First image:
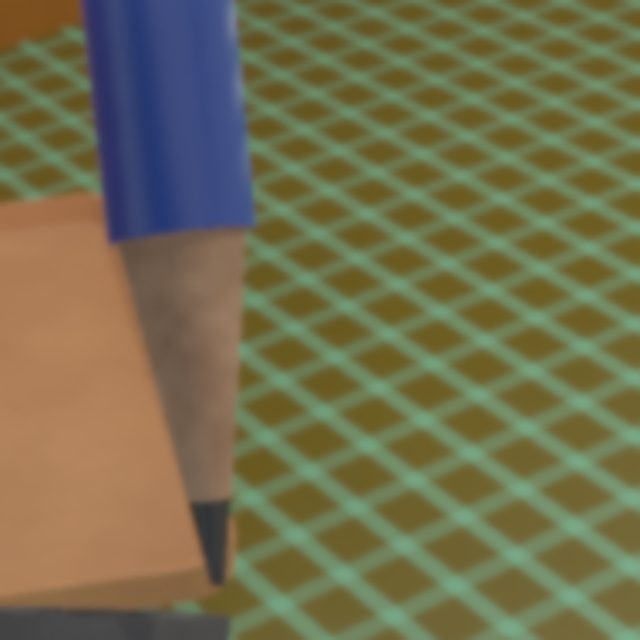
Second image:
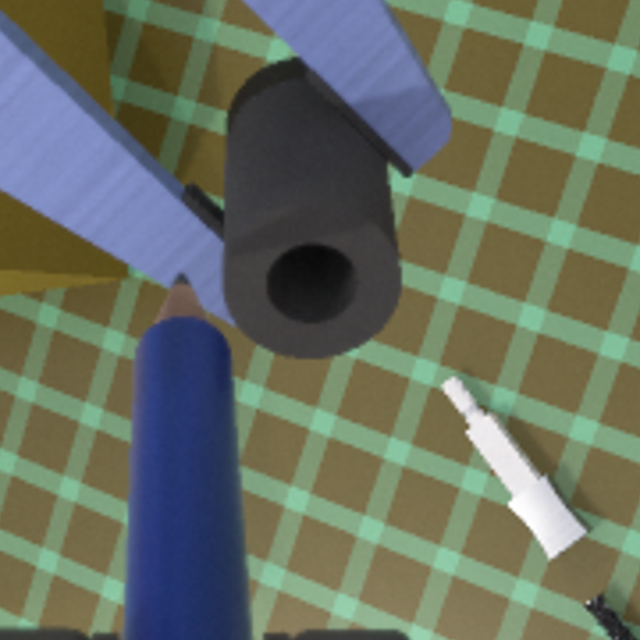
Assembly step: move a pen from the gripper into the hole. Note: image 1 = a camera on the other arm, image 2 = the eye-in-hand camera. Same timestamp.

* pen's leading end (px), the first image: (218, 585)
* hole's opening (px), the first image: (92, 612)
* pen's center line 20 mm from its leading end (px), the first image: (185, 272)
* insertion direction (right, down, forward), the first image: [-0.03, 1.00, 0.04]
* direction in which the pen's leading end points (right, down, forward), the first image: [0.12, 0.99, 0.11]
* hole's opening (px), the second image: (312, 284)
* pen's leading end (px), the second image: (181, 276)
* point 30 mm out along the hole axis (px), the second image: (321, 446)
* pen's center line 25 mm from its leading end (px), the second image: (183, 373)
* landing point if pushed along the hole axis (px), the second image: (182, 265)
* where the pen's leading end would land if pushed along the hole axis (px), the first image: (217, 622)
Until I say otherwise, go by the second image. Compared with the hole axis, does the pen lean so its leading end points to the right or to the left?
left
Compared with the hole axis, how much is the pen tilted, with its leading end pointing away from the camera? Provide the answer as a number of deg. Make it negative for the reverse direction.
+9
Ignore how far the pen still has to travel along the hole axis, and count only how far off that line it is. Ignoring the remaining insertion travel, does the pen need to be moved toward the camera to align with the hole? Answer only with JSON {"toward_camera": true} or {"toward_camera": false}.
{"toward_camera": false}
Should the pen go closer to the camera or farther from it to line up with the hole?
Farther
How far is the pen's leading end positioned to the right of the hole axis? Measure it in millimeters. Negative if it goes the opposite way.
-14
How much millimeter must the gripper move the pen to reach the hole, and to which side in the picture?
14 mm to the right
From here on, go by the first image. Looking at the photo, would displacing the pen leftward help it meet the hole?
Yes
